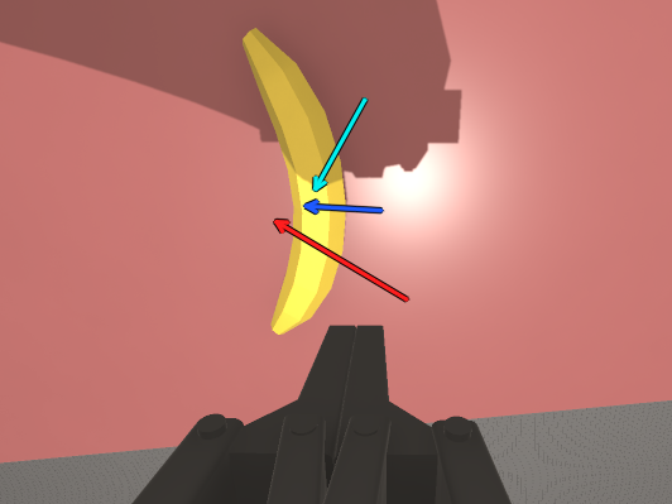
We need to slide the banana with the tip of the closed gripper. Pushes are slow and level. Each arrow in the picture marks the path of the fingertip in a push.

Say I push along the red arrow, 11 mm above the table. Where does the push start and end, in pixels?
From (406, 299) to (276, 221)

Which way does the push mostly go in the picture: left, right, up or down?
left

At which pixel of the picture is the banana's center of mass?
(306, 206)

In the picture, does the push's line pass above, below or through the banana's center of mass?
Below it

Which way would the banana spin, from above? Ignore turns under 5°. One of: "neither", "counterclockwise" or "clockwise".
clockwise
